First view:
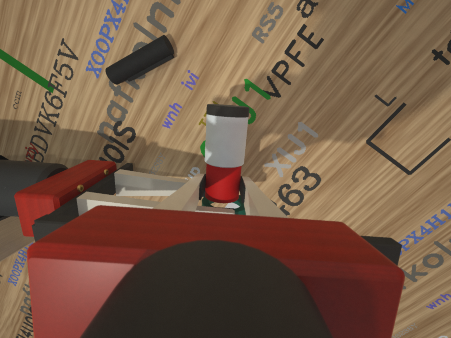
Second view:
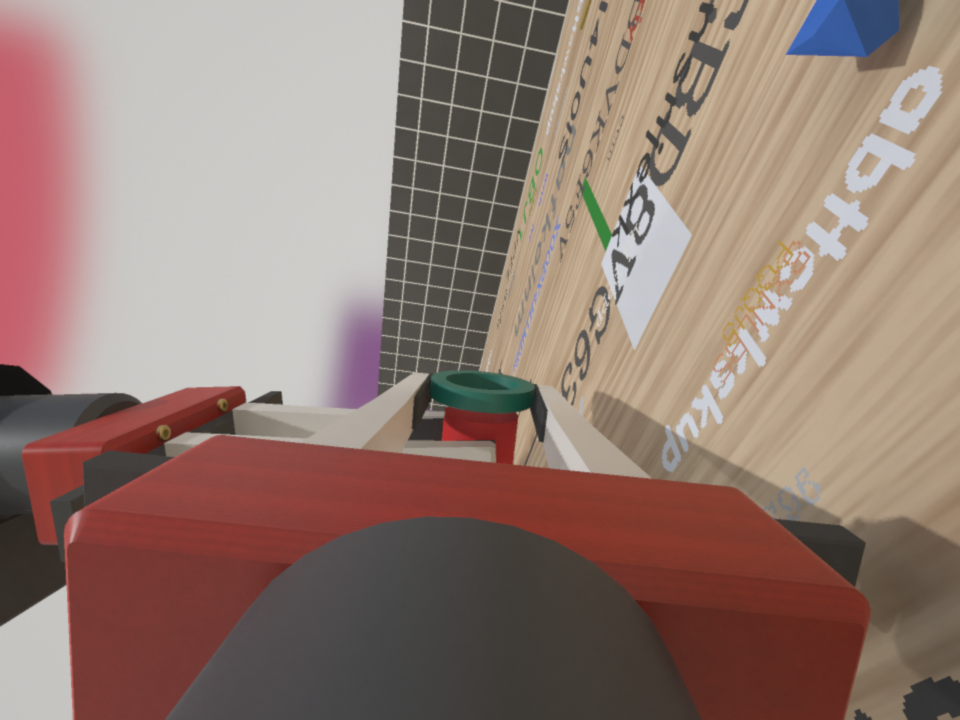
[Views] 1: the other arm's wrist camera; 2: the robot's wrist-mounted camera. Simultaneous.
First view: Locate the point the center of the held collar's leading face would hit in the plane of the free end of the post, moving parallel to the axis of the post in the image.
(225, 196)
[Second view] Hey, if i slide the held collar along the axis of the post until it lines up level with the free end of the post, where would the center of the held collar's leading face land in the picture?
(480, 409)
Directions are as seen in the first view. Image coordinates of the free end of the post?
(221, 195)
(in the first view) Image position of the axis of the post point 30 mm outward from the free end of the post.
(219, 230)
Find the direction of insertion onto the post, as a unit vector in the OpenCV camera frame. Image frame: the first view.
[0.07, -0.95, -0.30]
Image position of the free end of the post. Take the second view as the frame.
(481, 412)
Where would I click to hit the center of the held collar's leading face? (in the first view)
(225, 201)
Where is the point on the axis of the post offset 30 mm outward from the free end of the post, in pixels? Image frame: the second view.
(490, 325)
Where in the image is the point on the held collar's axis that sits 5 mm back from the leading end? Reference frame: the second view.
(482, 384)
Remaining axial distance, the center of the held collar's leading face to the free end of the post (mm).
4 mm
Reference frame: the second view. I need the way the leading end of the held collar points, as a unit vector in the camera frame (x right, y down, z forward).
[-0.10, 0.98, 0.16]
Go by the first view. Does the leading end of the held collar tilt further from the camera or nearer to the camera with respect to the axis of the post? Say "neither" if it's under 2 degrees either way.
neither
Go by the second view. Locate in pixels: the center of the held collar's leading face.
(481, 398)
